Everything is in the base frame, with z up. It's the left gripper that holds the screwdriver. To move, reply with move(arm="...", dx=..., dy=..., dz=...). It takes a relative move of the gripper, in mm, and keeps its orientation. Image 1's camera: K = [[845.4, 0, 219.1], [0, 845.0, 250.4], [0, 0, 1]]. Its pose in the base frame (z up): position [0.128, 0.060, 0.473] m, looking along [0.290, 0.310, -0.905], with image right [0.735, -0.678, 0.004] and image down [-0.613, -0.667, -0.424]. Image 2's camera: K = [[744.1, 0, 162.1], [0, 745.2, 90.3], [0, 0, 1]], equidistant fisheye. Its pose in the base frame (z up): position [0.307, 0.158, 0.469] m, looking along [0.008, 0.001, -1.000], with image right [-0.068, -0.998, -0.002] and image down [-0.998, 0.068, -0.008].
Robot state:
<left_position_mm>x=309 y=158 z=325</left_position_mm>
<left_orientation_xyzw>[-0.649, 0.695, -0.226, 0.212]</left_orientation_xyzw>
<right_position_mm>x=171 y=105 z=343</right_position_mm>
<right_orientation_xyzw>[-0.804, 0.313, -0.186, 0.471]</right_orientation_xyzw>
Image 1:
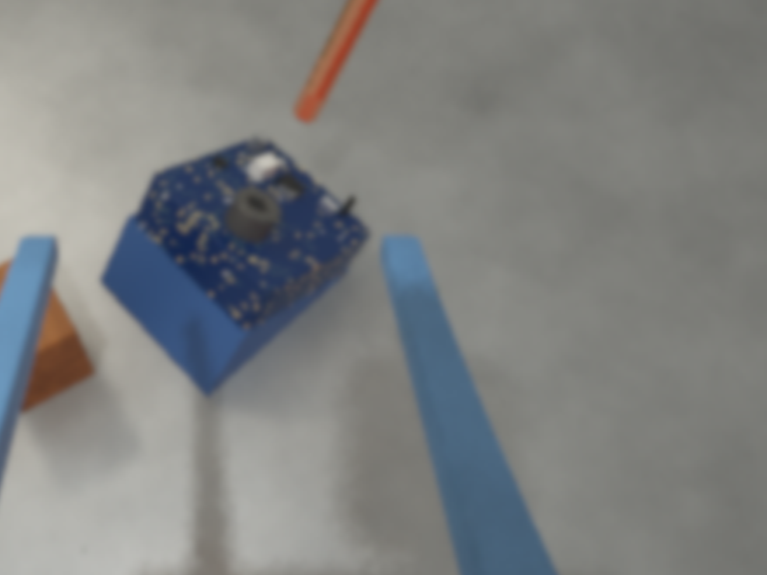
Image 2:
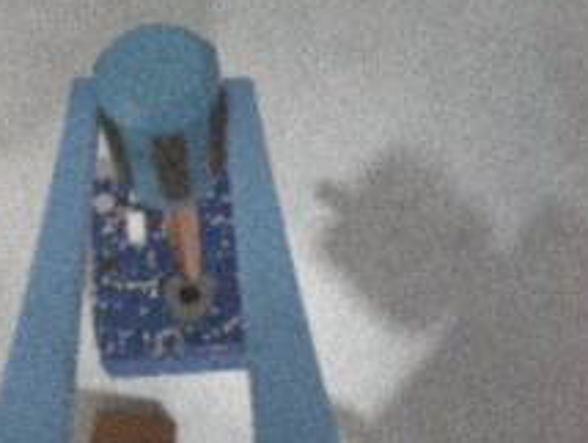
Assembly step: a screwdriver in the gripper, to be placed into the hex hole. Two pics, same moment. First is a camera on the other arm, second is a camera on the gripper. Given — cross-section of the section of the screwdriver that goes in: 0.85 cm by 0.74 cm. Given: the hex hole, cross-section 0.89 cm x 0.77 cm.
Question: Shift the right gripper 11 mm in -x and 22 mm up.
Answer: move(arm="right", dx=-11, dy=0, dz=22)
